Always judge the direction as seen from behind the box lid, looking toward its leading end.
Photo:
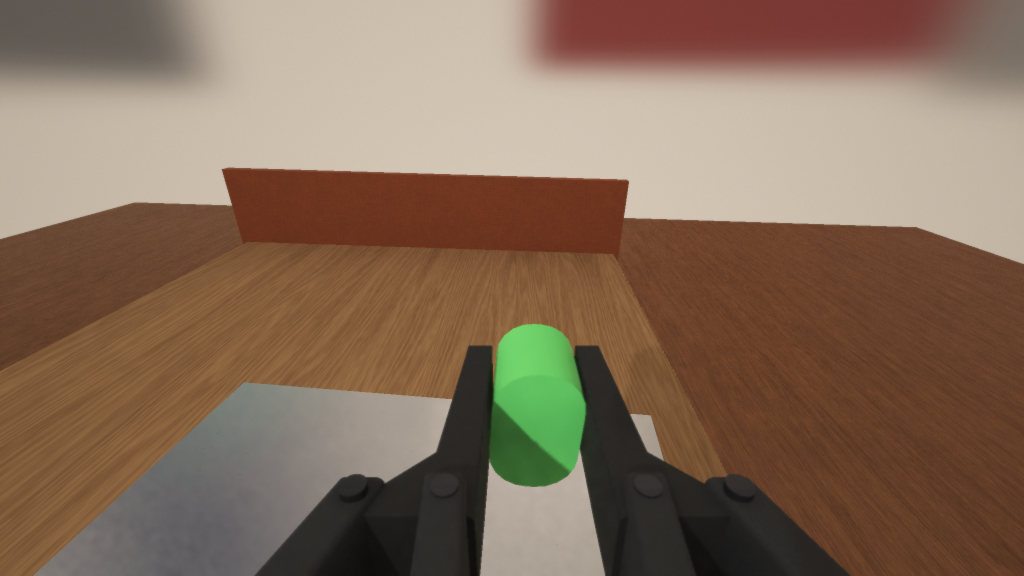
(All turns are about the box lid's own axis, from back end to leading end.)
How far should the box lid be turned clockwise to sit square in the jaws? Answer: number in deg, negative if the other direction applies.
-4
